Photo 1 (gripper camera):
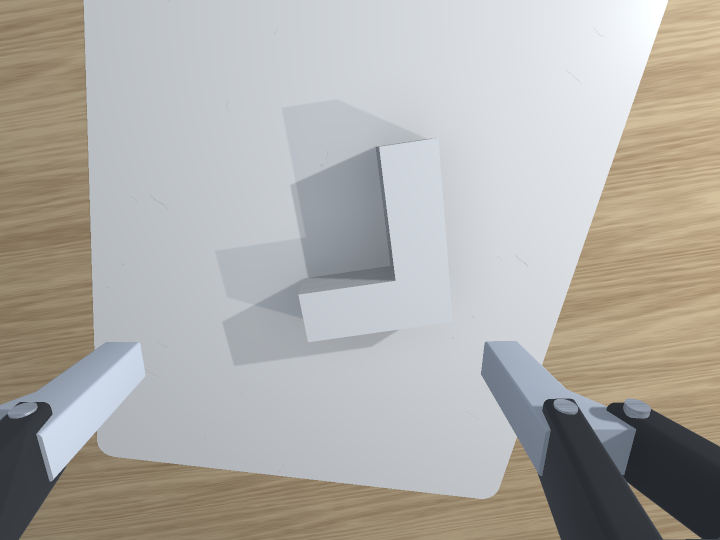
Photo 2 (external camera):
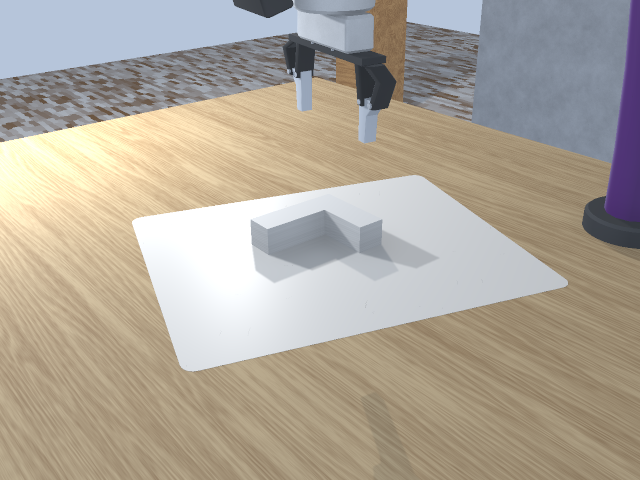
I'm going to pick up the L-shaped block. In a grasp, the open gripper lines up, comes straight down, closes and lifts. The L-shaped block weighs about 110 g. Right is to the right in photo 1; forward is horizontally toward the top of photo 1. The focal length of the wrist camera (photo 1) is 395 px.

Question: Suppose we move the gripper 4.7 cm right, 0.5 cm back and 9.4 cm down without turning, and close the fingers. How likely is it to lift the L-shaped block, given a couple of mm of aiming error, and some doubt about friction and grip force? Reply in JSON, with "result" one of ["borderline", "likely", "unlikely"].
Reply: {"result": "unlikely"}

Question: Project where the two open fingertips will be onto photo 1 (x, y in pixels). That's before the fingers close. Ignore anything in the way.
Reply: (326, 273) and (513, 274)

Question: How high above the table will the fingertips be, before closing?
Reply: 3.5 cm
